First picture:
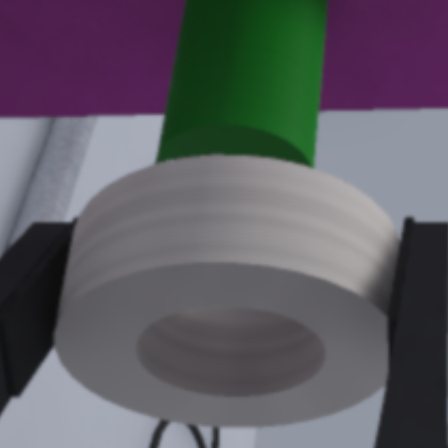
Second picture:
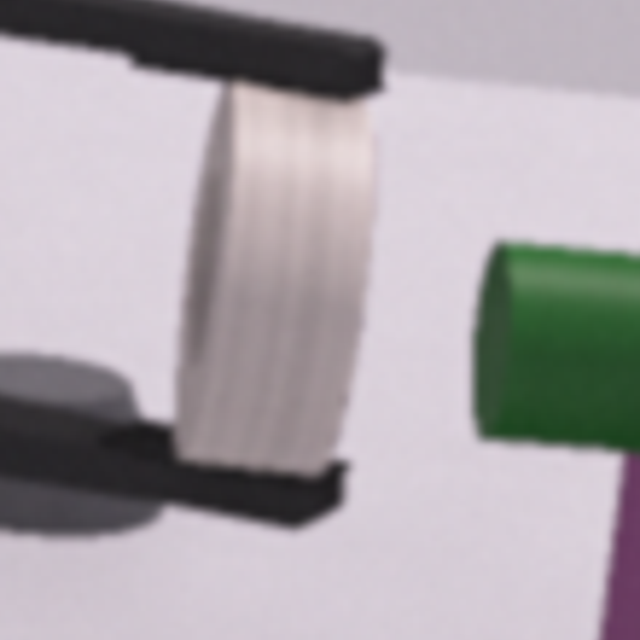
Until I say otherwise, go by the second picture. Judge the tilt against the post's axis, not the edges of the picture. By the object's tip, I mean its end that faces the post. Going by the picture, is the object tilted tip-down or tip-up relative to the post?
tip-down

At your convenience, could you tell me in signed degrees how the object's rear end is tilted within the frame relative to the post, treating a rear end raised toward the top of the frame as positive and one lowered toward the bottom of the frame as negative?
+2°

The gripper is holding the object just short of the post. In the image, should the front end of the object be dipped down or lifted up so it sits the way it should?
up

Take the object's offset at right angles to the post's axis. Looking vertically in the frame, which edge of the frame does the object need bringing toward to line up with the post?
The bottom edge

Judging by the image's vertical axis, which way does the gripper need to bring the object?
Down

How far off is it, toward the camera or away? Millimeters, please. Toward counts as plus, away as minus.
-3.7 mm

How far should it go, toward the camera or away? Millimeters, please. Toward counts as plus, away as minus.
+3.7 mm
